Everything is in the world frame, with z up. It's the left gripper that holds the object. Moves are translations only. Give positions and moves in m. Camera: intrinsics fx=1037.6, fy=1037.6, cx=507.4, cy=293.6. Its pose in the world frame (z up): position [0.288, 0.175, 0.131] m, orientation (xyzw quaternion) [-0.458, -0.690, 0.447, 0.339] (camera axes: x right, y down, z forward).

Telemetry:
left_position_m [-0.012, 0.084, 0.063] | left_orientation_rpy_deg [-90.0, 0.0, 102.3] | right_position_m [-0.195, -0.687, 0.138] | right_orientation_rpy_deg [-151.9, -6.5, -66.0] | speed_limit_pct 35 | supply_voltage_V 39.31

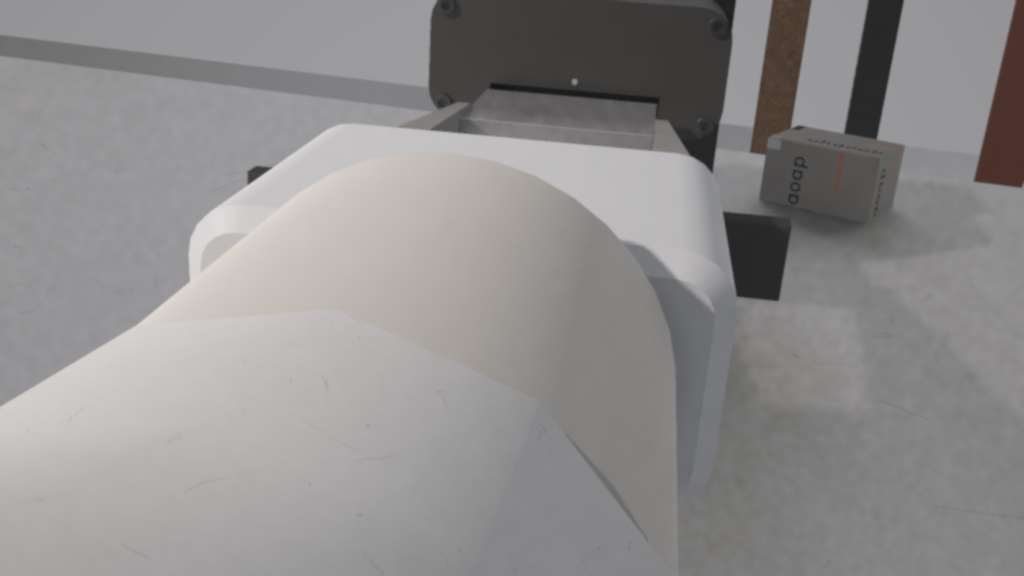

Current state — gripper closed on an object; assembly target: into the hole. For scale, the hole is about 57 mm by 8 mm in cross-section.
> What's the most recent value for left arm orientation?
[-90.0, 0.0, 102.3]
